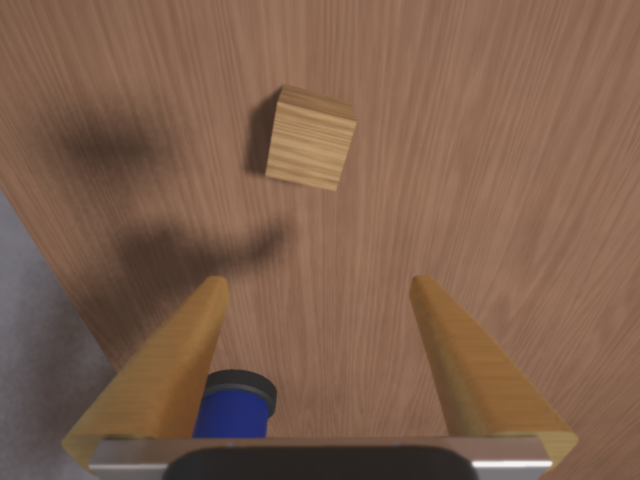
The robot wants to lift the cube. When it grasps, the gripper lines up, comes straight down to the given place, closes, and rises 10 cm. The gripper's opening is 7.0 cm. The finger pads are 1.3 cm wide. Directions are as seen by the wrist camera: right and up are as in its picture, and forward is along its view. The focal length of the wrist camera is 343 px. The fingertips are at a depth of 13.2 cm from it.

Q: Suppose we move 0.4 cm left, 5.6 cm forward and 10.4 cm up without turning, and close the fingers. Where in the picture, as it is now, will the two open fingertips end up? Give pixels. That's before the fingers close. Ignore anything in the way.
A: (247, 83) and (376, 82)

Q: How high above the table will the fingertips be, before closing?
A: 2.0 cm

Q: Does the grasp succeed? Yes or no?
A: No

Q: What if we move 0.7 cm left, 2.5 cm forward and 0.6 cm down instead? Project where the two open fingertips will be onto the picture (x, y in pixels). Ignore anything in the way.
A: (226, 292) and (380, 291)

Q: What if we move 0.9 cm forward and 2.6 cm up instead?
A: (235, 220) and (405, 219)
